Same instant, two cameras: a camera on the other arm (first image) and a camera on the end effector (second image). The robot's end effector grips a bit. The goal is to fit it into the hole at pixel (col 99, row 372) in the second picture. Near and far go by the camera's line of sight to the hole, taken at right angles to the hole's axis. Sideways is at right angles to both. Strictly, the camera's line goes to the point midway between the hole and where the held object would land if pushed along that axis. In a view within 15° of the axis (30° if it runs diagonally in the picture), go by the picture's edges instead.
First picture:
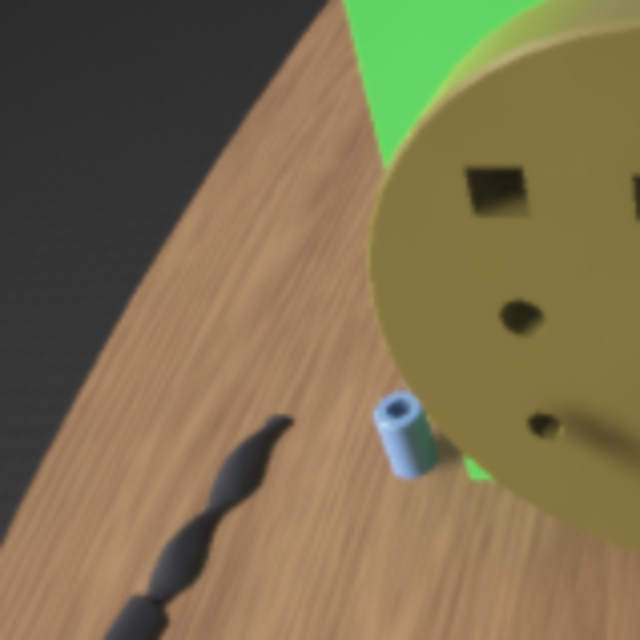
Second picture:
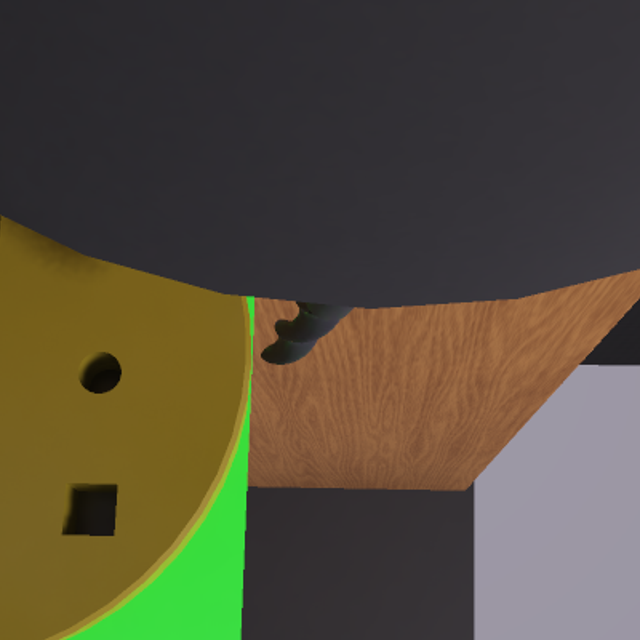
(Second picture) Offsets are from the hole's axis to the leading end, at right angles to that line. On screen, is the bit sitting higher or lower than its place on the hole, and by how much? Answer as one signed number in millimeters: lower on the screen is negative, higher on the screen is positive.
-1.3 mm
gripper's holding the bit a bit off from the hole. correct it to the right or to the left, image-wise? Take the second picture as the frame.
to the left
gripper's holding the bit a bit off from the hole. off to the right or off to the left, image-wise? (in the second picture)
to the right
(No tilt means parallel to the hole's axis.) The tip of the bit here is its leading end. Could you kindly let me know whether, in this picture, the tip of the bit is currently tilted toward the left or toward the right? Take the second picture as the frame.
The tip is tilted toward the left.
